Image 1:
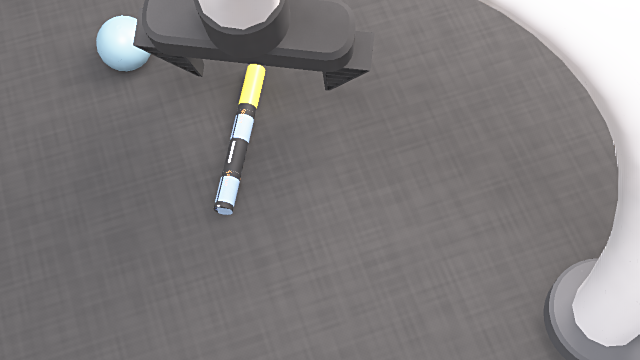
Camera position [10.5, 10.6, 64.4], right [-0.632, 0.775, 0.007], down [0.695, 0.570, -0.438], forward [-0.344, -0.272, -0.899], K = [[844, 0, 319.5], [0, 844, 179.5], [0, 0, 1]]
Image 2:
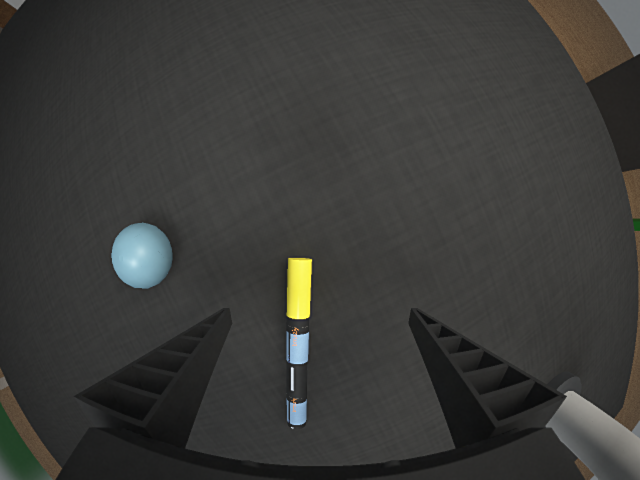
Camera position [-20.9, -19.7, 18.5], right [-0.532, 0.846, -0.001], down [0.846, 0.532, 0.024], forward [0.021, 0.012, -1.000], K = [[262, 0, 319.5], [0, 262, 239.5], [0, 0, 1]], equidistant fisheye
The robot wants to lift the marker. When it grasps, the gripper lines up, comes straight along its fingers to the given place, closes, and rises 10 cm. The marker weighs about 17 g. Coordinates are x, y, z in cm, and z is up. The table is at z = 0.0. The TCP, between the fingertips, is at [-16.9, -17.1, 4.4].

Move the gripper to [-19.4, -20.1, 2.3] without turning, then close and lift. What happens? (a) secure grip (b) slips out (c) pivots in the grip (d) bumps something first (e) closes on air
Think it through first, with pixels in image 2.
Open fingertips: [222, 249] and [384, 249]
Their height above the table: 2.3 cm
Way in: clear.
Between the pads: nothing. They close 2.2 cm to the side of it.
Answer: e

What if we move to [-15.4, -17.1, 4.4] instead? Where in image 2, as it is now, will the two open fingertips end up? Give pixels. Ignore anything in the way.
[220, 334] and [395, 336]

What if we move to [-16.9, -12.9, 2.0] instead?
[296, 338] and [442, 331]
